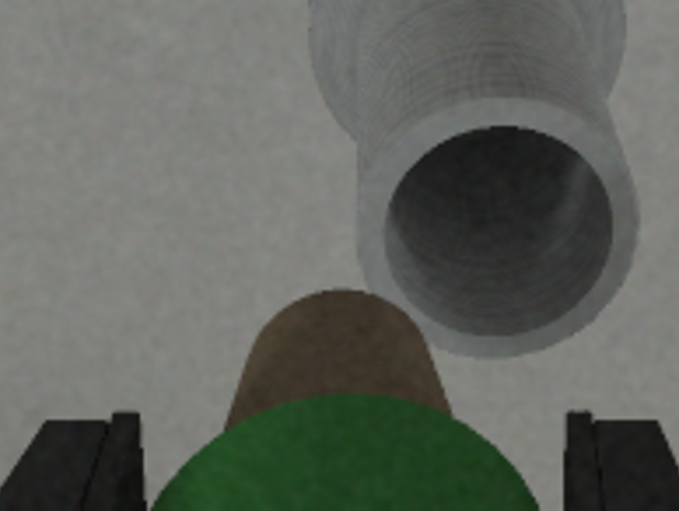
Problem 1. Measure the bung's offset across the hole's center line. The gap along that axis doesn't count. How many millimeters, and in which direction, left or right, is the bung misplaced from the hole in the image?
13 mm, left
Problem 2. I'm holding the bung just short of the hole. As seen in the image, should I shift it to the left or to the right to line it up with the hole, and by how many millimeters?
To the right, 13 mm
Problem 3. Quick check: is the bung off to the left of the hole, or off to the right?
It's off to the left.
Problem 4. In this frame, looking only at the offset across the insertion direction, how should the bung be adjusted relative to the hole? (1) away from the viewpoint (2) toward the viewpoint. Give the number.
2
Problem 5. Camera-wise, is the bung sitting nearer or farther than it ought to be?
farther
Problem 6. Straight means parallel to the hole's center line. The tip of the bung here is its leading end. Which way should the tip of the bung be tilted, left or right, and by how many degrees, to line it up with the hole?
Right, 2 degrees
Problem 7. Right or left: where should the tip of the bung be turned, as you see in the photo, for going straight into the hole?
right
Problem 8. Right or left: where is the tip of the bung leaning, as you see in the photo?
left
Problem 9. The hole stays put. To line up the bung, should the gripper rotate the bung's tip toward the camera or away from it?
Rotate the tip 5° toward the camera.
